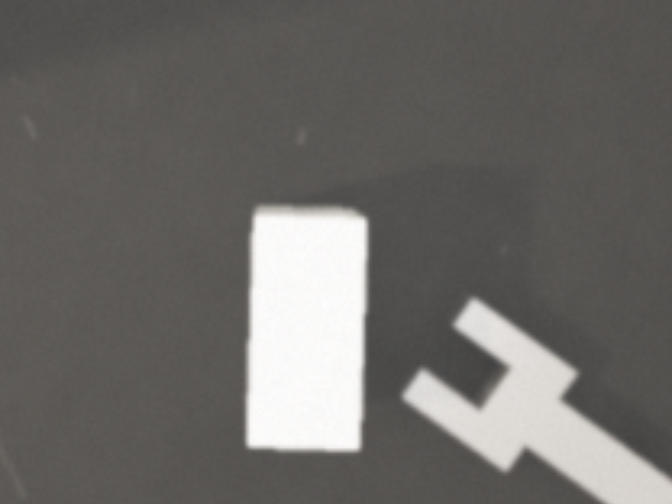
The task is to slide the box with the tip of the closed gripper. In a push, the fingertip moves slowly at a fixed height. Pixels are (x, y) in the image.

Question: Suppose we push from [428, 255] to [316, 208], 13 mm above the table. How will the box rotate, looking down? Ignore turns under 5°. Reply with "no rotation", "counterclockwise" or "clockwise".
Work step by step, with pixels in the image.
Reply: In the image, it goes mostly left.
The center of mass is at [304, 318]. Projected to the push's height, it's at [303, 314].
The push's line passes above the center of mass.
Pushing left, above the center of mass, turns it counterclockwise.
Answer: counterclockwise
